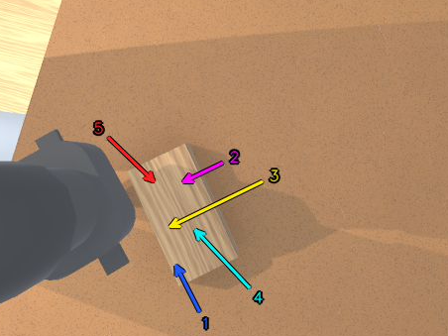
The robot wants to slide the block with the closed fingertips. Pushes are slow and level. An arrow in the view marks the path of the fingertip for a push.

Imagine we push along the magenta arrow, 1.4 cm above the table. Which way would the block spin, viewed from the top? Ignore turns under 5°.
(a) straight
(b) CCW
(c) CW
b
